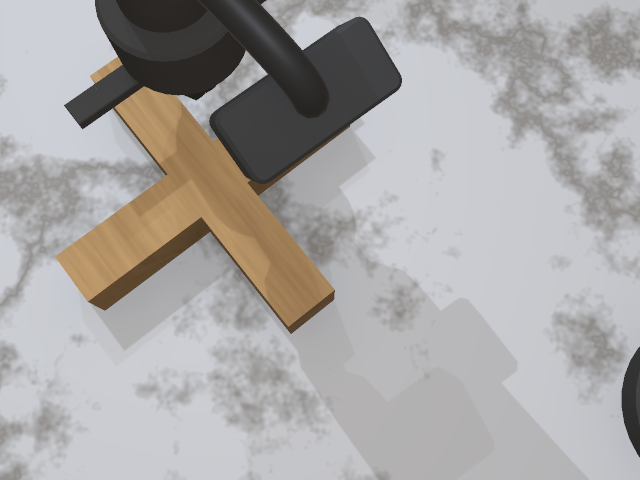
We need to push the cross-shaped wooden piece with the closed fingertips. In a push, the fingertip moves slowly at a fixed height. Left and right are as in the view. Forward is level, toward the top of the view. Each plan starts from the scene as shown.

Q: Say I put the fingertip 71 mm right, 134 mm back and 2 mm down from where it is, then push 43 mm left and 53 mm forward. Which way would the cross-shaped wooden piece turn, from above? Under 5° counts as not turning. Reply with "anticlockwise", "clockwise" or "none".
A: none

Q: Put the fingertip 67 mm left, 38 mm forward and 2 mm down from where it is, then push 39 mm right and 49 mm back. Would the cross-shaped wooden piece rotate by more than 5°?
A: No.

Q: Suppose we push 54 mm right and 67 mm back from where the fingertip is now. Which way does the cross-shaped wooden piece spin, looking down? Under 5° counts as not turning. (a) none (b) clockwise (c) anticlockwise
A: b

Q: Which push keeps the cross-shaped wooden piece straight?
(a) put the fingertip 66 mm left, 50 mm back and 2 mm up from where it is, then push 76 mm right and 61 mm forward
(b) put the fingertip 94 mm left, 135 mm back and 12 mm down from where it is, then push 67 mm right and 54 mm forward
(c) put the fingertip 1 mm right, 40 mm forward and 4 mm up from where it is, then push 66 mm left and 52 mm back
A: (b)

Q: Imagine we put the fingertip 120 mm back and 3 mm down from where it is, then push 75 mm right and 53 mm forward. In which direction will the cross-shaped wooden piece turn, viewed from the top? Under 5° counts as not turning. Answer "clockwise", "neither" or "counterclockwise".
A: counterclockwise

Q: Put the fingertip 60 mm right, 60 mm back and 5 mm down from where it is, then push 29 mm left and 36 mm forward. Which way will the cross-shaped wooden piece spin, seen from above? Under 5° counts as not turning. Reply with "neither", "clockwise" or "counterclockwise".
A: counterclockwise

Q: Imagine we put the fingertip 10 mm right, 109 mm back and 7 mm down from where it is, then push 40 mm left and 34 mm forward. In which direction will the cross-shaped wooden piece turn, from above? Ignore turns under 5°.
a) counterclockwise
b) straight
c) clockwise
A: c

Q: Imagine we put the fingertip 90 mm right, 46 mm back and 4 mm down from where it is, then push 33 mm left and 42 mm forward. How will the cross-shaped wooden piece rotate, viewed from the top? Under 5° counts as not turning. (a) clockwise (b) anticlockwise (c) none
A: b

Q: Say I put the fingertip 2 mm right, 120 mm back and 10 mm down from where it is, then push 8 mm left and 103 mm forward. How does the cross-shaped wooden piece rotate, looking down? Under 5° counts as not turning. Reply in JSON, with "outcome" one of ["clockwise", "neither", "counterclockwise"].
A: {"outcome": "clockwise"}

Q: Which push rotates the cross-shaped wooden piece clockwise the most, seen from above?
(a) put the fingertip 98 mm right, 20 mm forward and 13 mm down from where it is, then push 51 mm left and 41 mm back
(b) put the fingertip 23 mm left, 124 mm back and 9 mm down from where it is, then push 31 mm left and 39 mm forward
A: (b)

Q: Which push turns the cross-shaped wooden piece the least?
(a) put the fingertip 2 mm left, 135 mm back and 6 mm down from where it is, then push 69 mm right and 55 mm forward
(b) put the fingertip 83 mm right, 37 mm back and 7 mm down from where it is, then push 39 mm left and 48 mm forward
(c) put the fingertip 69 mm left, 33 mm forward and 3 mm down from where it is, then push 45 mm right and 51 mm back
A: (c)
